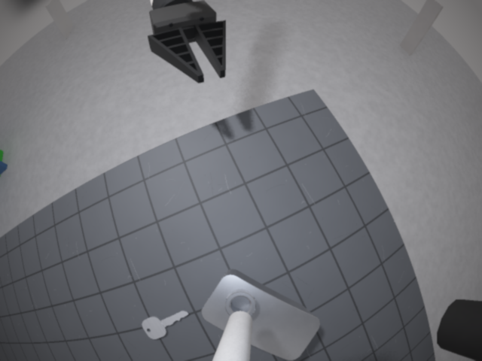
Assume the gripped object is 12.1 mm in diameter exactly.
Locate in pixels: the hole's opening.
(240, 305)

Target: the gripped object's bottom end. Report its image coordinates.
(240, 321)

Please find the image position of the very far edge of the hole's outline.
(240, 314)

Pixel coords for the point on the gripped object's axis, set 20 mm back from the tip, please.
(236, 337)

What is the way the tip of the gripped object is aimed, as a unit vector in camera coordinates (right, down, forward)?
[0.07, 0.27, 0.96]

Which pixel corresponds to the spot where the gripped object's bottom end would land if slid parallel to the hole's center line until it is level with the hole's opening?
(240, 306)

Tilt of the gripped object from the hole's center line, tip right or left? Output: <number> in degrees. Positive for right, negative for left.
4.4

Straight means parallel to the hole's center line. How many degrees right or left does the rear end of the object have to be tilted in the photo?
4.4° right.
